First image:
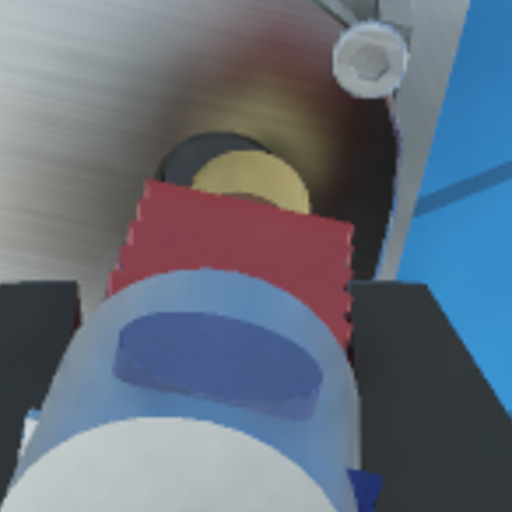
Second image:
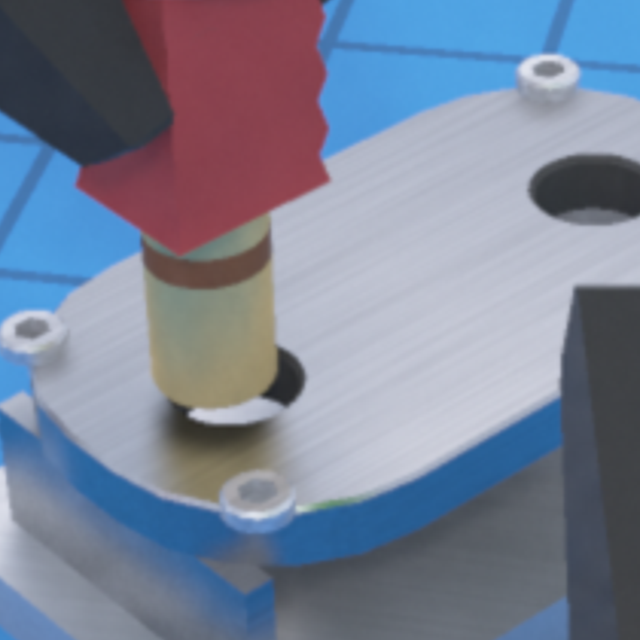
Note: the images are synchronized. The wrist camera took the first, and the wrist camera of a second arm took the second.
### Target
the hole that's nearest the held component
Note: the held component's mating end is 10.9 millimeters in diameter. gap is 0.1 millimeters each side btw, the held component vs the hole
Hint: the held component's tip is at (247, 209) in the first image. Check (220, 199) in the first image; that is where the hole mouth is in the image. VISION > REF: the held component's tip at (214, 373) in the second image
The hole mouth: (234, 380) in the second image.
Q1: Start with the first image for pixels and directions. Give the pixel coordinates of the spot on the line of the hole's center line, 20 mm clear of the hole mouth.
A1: (202, 279)

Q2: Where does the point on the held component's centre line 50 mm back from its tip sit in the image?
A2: (195, 466)

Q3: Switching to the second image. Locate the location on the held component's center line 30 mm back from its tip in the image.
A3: (195, 71)

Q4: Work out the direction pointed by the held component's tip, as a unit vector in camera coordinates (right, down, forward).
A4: [0.06, 0.78, 0.62]

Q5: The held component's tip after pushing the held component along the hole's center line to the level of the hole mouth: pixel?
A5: (216, 394)

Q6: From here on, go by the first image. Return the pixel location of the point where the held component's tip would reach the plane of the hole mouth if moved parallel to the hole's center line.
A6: (248, 200)

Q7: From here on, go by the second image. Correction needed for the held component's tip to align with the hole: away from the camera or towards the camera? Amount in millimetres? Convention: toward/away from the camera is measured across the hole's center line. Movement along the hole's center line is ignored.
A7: Away, 1.8 mm

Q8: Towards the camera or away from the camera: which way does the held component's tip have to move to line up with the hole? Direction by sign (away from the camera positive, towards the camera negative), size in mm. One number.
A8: 1.8

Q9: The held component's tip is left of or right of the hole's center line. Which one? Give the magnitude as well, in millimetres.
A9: Left, 1.7 mm

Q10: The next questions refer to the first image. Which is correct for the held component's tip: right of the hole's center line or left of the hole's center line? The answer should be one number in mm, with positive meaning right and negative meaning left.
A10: 2.4

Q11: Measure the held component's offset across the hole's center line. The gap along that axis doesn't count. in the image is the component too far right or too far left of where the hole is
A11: too far right
